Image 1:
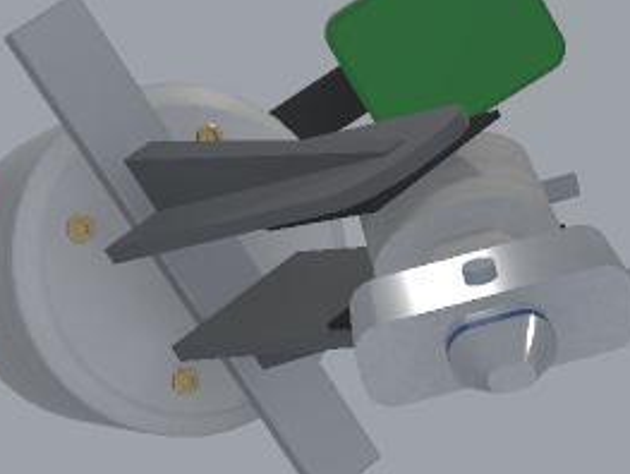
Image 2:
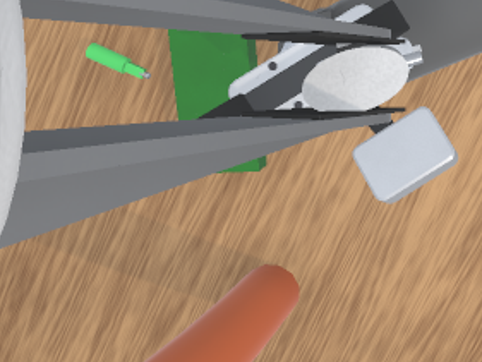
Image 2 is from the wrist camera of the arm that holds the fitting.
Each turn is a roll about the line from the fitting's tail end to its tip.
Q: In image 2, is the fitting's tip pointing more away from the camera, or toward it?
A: away
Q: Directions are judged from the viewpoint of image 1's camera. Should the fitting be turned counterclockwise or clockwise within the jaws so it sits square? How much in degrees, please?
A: counterclockwise, 16 degrees
